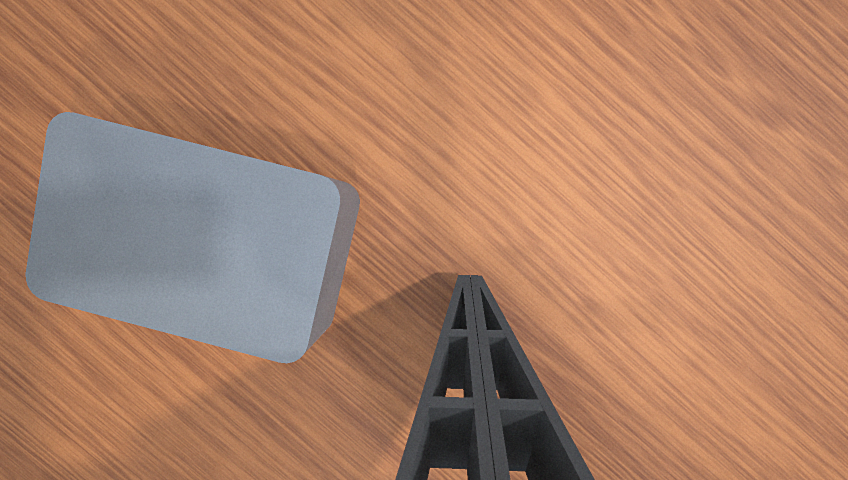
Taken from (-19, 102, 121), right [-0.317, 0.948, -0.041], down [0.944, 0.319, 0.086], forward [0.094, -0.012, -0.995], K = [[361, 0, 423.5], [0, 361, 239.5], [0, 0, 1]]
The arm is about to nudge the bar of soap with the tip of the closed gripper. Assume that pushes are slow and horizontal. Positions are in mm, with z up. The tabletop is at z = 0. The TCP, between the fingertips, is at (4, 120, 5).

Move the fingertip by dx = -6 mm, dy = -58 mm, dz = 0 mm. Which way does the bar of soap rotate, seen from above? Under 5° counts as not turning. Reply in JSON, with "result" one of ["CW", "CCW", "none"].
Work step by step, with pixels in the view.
The push goes from (468, 295) to (304, 221).
In the view, it goes mostly left.
The center of mass is at (206, 236). Projected to the push's height, it's at (220, 234).
The push's line passes above the center of mass.
Pushing left, above the center of mass, turns it counterclockwise.
Answer: {"result": "CCW"}
